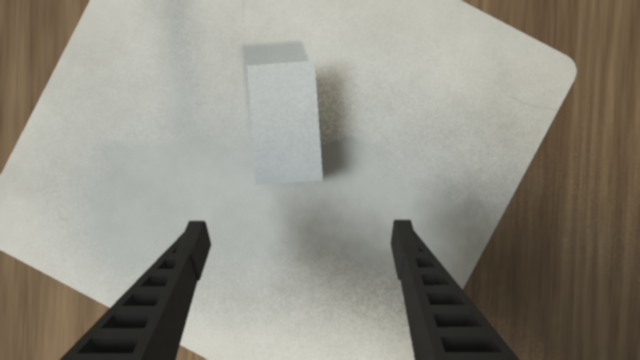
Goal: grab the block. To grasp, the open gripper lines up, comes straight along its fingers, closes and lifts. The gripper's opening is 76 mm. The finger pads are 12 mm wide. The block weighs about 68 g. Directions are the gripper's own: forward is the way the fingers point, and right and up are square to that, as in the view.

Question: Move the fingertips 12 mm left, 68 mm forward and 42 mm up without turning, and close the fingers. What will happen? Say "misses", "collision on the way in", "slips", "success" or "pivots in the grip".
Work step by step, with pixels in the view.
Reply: Open fingertips: (202, 76) and (355, 74)
Their height above the table: 42 mm
Way in: clear.
Between the pads: nothing. They close 3 mm short of it.
Answer: misses
